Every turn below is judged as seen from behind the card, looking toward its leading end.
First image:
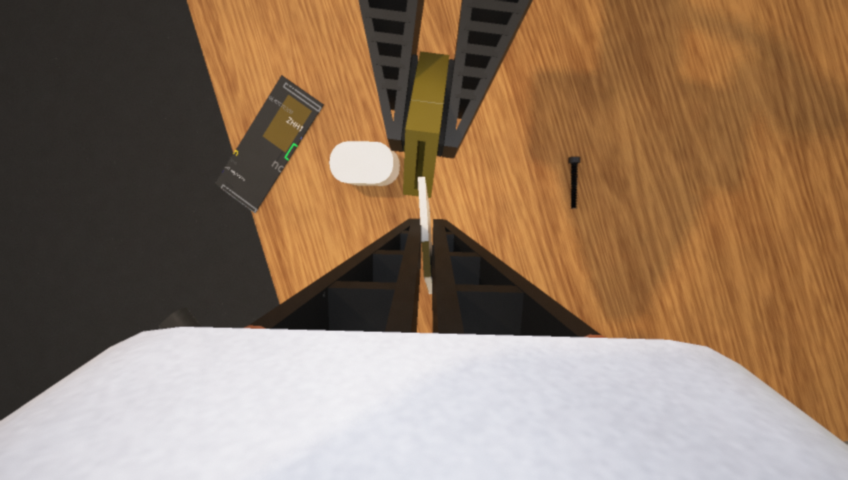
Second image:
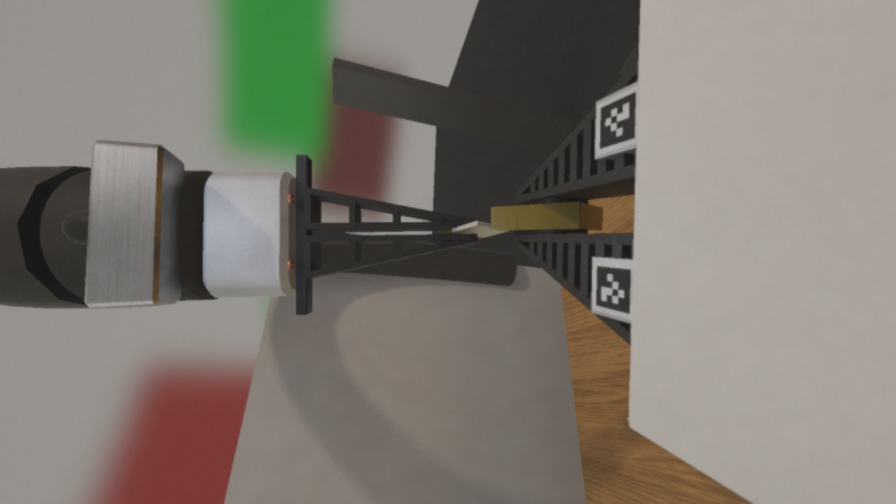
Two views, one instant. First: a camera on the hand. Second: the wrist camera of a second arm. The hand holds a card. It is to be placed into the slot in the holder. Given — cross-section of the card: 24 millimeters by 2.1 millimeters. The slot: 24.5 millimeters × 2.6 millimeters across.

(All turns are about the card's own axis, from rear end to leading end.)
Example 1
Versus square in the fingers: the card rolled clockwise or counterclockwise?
Counterclockwise
